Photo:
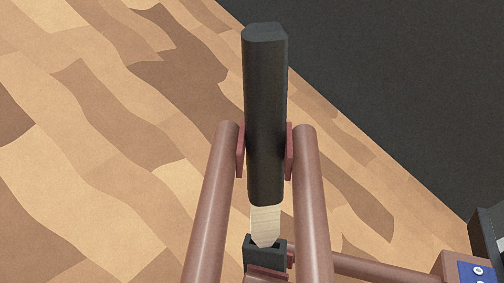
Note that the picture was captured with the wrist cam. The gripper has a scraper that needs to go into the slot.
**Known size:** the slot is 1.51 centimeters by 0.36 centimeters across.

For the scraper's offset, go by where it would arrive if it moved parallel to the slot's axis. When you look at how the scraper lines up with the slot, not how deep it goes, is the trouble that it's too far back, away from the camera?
No

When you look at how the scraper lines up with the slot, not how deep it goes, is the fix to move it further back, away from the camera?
Yes

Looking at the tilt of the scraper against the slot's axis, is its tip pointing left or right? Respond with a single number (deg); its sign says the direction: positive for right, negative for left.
-1

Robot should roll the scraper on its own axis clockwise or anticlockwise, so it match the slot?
clockwise

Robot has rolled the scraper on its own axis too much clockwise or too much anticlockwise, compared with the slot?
anticlockwise

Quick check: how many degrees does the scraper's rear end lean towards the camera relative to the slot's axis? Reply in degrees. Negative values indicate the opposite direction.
0

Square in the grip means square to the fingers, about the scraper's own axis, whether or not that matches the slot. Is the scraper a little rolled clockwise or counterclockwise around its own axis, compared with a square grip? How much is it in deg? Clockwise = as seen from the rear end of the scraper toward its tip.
Counterclockwise, 13 degrees

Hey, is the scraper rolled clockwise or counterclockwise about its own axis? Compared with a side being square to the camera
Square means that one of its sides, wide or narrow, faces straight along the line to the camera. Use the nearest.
Counterclockwise

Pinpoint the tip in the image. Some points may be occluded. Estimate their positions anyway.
(265, 246)

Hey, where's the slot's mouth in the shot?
(264, 243)

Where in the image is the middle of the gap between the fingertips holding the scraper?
(265, 132)

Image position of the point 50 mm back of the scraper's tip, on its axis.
(265, 165)

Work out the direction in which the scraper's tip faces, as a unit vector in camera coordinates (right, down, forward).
[0.03, 0.80, 0.60]

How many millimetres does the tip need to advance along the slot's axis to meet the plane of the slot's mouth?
2.7 mm

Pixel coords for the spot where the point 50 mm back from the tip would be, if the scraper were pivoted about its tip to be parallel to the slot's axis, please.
(263, 165)

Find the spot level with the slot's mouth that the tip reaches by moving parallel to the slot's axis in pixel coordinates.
(265, 250)
